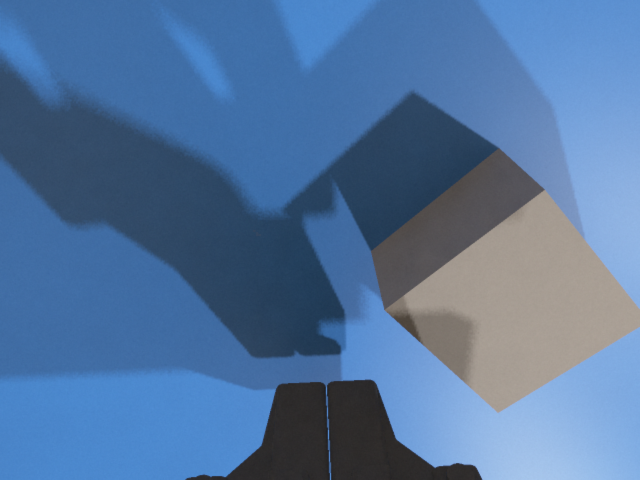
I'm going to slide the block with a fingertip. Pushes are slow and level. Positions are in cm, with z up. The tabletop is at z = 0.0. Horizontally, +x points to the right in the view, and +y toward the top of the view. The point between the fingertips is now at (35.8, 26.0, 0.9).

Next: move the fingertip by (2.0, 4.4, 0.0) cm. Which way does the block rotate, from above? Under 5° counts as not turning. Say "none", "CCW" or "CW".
CW
